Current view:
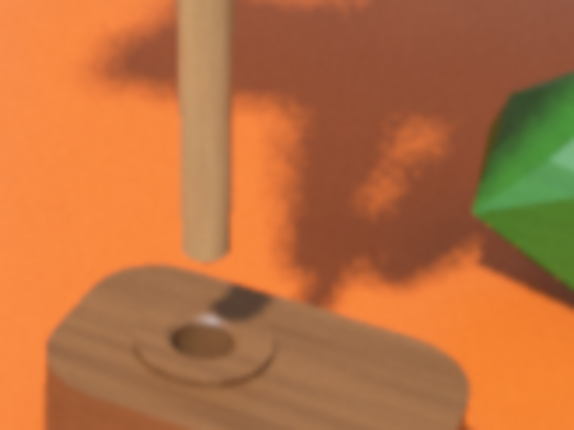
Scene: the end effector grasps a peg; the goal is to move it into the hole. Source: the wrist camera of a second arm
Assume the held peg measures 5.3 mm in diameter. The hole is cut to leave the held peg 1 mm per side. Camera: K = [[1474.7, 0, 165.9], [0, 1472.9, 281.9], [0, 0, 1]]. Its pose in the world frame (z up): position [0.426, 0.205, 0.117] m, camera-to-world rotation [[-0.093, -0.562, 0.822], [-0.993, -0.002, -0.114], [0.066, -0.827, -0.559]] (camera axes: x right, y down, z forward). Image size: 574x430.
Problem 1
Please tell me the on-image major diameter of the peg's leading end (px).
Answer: 38 px
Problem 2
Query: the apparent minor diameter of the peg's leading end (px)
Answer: 23 px
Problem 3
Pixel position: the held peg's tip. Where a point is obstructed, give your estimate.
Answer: (206, 252)
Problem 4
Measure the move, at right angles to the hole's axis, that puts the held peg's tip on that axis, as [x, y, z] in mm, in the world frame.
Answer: [2.6, -1.0, 0.0]
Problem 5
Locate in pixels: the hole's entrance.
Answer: (203, 337)
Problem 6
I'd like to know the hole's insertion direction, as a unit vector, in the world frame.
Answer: [0.00, 0.00, -1.00]
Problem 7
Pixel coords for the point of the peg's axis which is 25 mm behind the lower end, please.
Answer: (205, 44)
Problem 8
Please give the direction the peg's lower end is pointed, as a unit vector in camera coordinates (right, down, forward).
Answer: [0.02, 0.78, 0.62]
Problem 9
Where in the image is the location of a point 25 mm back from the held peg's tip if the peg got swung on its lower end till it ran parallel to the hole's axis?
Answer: (227, 36)
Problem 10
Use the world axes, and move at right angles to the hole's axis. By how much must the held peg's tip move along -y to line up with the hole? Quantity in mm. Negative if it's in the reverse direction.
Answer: 1.0
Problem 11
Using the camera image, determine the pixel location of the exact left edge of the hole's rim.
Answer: (171, 333)
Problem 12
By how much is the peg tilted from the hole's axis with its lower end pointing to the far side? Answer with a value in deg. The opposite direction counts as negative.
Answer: 5
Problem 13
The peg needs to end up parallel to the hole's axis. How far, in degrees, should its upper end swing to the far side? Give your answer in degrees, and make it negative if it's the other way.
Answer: 5
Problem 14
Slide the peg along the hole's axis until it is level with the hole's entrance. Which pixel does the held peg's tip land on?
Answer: (197, 350)
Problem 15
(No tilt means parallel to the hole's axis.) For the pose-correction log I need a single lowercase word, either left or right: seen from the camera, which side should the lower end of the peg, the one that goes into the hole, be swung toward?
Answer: left
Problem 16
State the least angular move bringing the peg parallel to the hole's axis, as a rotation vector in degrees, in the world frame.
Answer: [5, 4, 0]
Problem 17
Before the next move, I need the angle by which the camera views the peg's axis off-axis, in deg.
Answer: 53 degrees
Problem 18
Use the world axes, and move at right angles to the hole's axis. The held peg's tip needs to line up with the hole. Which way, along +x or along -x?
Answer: +x
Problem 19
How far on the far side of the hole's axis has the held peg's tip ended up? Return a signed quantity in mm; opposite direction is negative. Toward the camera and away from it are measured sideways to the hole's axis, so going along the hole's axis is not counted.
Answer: -2.7
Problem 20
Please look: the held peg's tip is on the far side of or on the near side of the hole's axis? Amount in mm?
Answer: Near side, 2.7 mm
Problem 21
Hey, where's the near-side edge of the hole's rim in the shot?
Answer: (201, 356)
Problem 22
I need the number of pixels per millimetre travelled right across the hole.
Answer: 8.9
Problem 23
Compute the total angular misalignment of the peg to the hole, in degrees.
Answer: 7 degrees
